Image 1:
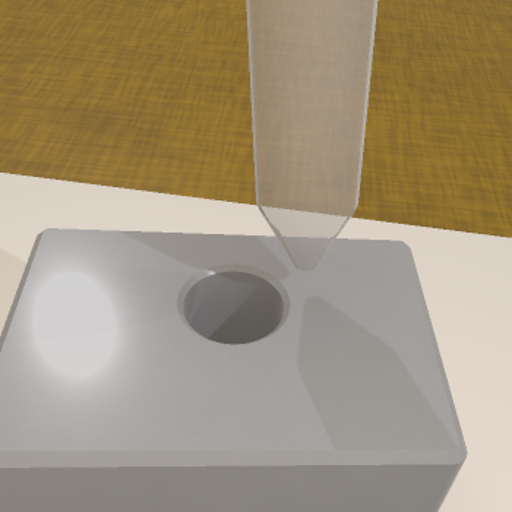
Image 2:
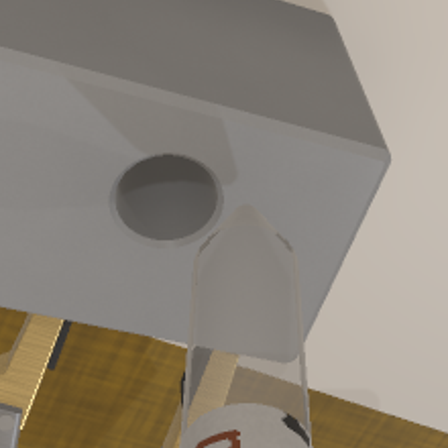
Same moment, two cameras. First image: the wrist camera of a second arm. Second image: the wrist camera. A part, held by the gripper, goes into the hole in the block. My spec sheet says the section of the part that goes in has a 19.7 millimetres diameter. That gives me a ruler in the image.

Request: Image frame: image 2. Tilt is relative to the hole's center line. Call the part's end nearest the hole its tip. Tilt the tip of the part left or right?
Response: Left
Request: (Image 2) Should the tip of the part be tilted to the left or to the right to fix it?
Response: The tip should be tilted to the left.
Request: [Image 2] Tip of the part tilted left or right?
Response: Right
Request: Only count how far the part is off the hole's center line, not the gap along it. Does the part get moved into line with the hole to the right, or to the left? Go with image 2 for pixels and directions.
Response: left
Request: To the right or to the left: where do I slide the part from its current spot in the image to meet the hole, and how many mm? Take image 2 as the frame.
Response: To the left, 15.8 mm
